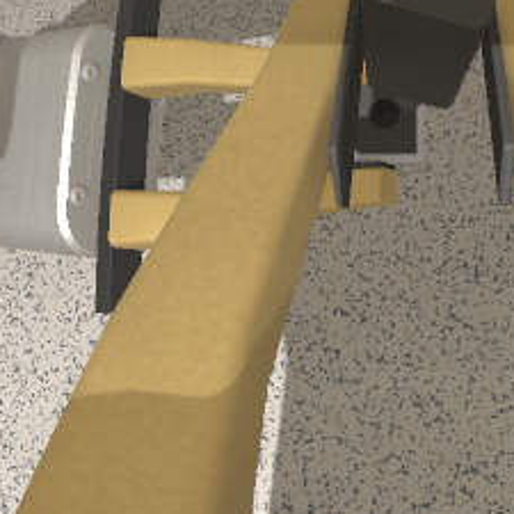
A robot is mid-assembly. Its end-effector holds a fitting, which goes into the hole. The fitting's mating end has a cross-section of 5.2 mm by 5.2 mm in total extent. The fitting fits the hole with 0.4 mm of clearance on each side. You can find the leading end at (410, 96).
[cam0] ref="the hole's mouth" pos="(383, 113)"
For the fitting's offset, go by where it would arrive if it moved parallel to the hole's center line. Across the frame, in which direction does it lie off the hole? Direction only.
right

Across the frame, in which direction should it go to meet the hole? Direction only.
left

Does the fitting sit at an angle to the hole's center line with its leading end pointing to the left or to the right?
left

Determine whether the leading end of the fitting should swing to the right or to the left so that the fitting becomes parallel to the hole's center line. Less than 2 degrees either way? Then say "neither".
right

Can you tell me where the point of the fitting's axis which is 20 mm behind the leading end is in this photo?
(415, 67)

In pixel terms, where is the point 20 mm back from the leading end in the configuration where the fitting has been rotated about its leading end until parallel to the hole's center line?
(406, 68)

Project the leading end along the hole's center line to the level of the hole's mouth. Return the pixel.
(412, 110)
